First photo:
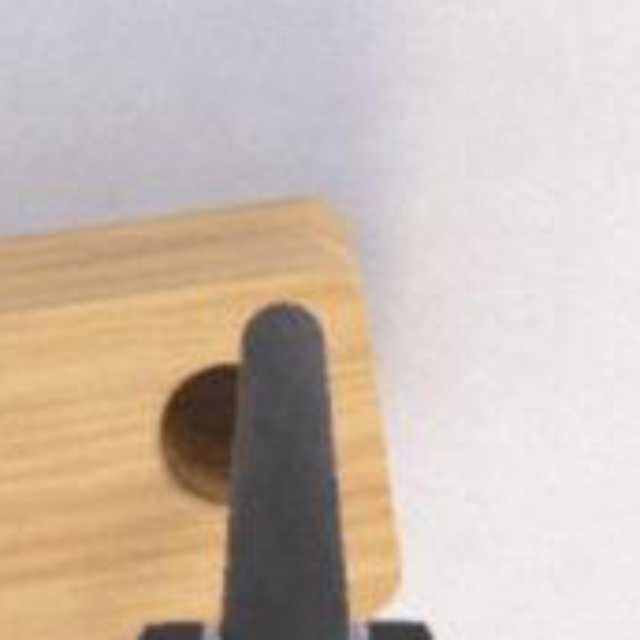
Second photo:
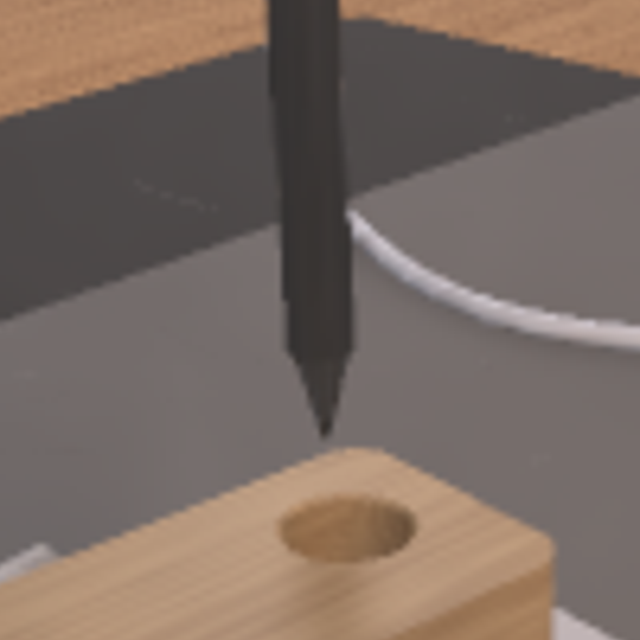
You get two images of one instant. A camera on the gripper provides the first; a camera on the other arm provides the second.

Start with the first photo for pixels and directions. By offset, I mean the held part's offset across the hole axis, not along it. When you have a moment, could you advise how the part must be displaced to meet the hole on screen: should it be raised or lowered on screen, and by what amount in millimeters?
Lowered, 12.5 mm
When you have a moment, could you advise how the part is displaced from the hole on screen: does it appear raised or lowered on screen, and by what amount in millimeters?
Raised, 12.5 mm
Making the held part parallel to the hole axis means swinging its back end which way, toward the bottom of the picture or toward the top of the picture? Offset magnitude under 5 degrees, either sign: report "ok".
ok
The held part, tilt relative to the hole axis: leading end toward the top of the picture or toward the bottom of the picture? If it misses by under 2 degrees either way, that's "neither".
neither
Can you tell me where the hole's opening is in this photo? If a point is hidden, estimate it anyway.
[232, 436]
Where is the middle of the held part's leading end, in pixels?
[282, 322]
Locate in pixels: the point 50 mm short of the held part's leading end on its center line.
[283, 430]
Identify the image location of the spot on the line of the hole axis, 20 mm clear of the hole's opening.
[231, 486]
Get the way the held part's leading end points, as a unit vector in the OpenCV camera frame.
[0.01, -0.12, 0.99]
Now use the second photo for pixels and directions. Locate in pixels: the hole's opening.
[346, 526]
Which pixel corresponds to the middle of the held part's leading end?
[326, 438]
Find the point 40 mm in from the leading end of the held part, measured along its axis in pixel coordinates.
[308, 105]
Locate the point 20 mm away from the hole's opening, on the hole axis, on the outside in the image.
[342, 364]
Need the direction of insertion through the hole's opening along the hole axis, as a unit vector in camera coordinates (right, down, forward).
[0.02, 0.89, 0.45]
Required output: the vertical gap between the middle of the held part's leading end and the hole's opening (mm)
4.5 mm
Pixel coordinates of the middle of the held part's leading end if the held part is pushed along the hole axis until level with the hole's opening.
[327, 472]
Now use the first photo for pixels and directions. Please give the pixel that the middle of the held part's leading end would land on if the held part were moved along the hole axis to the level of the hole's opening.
[282, 314]
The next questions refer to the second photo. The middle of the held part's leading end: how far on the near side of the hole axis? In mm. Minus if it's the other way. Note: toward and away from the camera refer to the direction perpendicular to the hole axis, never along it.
-13.3
